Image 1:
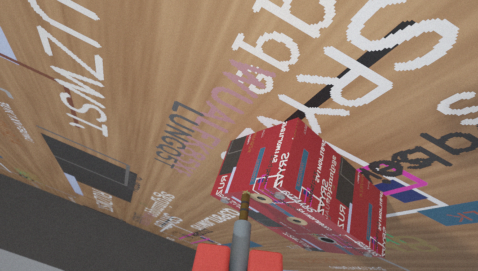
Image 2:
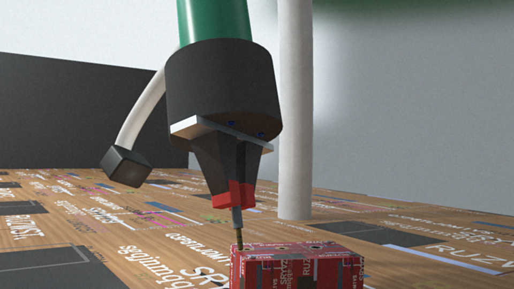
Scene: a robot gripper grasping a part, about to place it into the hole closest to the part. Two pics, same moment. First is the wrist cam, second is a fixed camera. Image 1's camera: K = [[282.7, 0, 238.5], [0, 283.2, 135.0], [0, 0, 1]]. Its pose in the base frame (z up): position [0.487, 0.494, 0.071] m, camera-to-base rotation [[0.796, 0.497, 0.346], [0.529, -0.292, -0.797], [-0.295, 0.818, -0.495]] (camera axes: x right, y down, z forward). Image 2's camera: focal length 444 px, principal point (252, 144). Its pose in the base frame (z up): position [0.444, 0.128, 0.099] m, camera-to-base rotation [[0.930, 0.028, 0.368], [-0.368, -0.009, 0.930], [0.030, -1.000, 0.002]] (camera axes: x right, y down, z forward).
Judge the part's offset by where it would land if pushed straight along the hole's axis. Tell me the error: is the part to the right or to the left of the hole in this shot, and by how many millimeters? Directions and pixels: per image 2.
To the left, 4.1 millimeters

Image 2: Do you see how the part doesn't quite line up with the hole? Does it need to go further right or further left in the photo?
It needs to go further right.

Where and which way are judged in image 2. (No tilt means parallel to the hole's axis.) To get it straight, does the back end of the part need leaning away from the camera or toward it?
Toward the camera

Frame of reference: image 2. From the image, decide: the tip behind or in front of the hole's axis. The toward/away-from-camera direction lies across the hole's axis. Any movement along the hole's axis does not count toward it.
in front

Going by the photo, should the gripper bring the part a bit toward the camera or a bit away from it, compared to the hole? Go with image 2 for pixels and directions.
A bit away from the camera, 5.2 mm.

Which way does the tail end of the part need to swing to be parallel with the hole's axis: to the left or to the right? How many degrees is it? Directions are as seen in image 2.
8° right

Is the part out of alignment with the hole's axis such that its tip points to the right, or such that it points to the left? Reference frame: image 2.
right
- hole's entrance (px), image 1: (261, 198)
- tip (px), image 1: (245, 195)
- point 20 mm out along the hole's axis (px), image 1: (248, 247)
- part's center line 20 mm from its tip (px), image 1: (241, 239)
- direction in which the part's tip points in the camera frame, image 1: [0.11, -0.65, 0.75]
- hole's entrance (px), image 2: (247, 249)
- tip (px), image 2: (240, 250)
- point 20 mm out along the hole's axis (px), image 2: (248, 218)
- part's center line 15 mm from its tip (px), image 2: (238, 226)
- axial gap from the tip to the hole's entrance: 0.6 mm
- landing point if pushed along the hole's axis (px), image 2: (240, 251)
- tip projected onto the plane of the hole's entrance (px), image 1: (246, 193)
